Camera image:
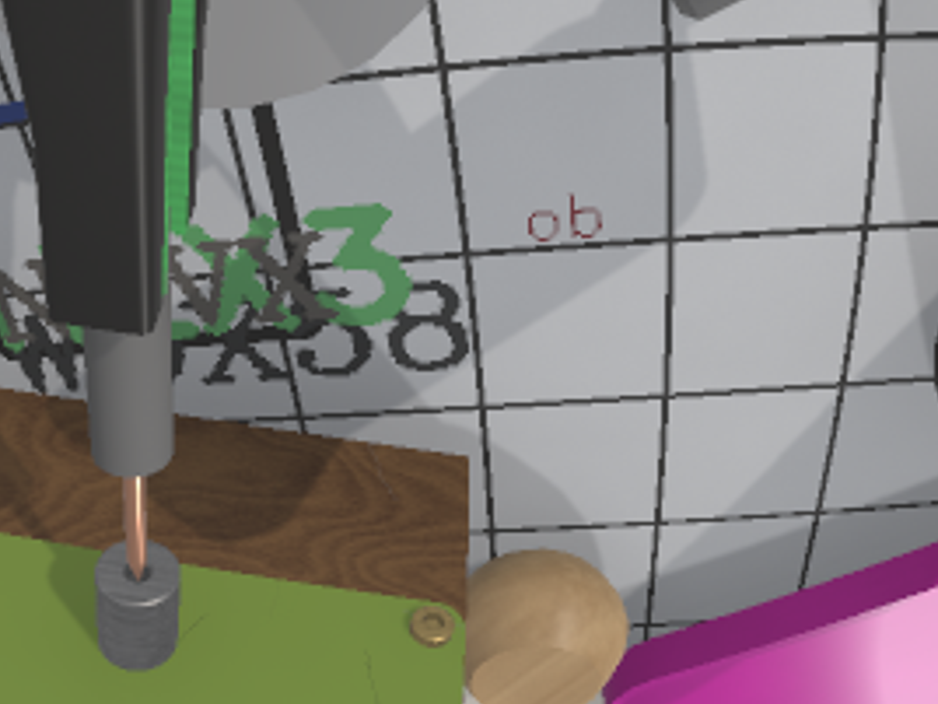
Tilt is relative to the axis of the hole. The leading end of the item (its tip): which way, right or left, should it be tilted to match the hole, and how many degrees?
Left, 2°
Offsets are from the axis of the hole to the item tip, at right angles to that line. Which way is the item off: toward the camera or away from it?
Toward the camera, 1.6 mm.
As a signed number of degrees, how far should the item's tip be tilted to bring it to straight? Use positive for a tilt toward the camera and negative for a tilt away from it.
-4°
